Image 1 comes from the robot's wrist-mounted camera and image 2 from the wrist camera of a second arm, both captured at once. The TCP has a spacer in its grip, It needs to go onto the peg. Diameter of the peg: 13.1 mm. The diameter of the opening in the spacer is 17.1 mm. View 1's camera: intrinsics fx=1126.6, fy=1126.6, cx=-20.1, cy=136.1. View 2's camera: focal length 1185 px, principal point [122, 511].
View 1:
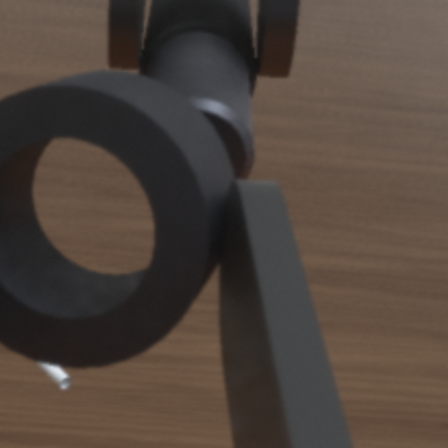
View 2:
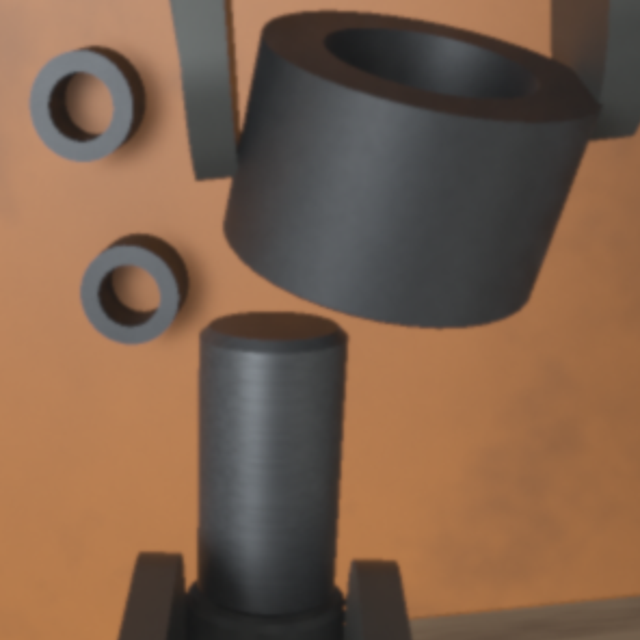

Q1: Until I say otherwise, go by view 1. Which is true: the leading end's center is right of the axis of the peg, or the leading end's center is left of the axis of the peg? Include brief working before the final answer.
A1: Leading end at [109, 195], peg at [193, 156]
Gap along the axis ≈ 5.6 mm
Pushed straight on, it lands at [113, 174]
Its miss has a component of 77.1 px left
Scale that way ≈ 9.18 px/mm
Offset = 77.1 / 9.18 = 8.4 mm
=> Left
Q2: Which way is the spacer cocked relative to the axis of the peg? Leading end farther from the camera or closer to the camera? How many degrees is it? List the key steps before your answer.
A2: Leading end at [109, 195]
10 mm back along its center line: [83, 214]
If it were straight, that would be at [100, 239]
The difference has a component of 19.7 px closer to the camera
At about 9.01 px/mm, that's 19.7 / 9.01 = 2.2 mm
Its back end leans asin(2.2 / 10) = 13° that way, so its leading end points farther from the camera
=> 13 degrees farther
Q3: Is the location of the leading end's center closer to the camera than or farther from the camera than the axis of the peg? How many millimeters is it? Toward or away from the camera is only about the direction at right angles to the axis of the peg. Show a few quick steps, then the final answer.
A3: View 1: leading end at [109, 195], peg at [193, 156]
View 2: leading end at [375, 254], peg at [273, 324]
Let g be the gap along the axis, d the offset away from view 1's camera, and s the offset to the right in view 1
s ≈ -8.4 mm
In view 1 it looks 4.6 mm out along the axis: 0.4 g + 0.91 d + 0.08 s = 4.6
In view 2 it looks 6.1 mm out along the axis: 0.97 g + 0.23 d + 0.01 s = 6.1
Solving: g = 5.6 mm, d = 3.3 mm
=> 3.3 mm farther
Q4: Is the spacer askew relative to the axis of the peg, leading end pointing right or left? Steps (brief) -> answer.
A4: Leading end at [109, 195]
10 mm back along its center line: [83, 214]
If it were straight, that would be at [100, 239]
The difference has a component of 20.0 px left
At about 10.18 px/mm, that's 20.0 / 10.18 = 2.0 mm
Its back end leans asin(2.0 / 10) = 12° that way, so its leading end points right
=> Right
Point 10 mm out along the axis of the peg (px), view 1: [191, 196]
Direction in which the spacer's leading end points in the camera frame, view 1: [0.36, -0.14, 0.92]
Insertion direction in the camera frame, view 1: [0.19, -0.38, 0.91]
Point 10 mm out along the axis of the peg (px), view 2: [277, 207]
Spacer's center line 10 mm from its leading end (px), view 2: [407, 142]
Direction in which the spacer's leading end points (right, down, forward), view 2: [-0.14, 0.79, 0.59]
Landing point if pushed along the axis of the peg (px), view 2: [371, 318]
